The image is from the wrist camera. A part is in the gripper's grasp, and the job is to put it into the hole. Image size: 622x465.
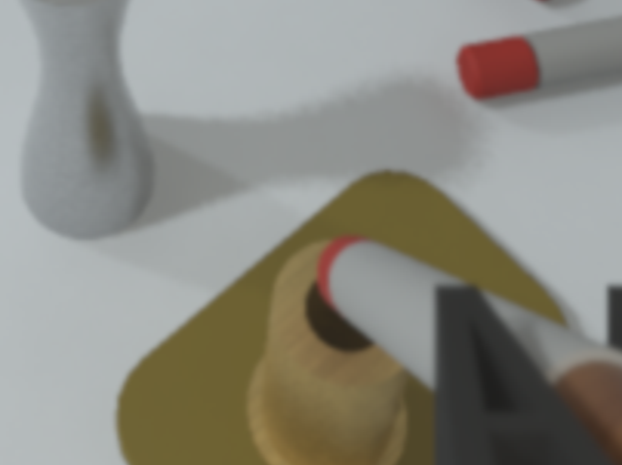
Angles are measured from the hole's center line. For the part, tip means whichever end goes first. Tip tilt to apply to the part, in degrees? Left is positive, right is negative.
-10°
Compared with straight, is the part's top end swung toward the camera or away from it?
The top end is swung toward the camera.
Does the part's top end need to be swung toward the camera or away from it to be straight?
The top end needs to be swung away from the camera.
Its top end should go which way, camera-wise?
Away from the camera.
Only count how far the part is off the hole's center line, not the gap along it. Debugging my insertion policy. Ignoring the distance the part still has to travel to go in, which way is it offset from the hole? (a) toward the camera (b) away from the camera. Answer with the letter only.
b
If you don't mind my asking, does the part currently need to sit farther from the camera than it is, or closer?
closer
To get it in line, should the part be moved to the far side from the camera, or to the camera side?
To the camera side, 4 mm.
